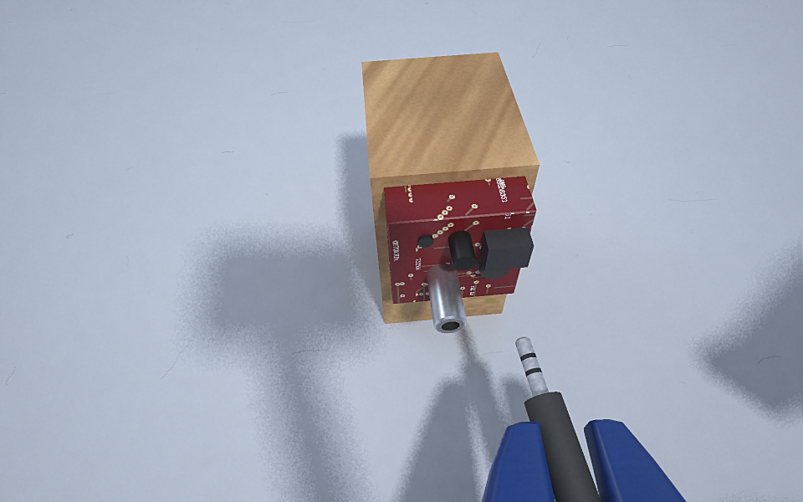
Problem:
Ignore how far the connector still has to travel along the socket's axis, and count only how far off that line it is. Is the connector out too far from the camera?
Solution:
Yes
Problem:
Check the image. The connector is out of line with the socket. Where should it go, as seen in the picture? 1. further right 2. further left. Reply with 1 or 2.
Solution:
2
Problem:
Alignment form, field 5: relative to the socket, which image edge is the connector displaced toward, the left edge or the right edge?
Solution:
Right edge
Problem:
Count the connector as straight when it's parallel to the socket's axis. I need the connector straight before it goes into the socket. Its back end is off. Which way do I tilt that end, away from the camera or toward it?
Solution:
Toward the camera.
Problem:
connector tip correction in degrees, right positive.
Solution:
5
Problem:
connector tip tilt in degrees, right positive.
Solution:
-5
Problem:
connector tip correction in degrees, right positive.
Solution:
5
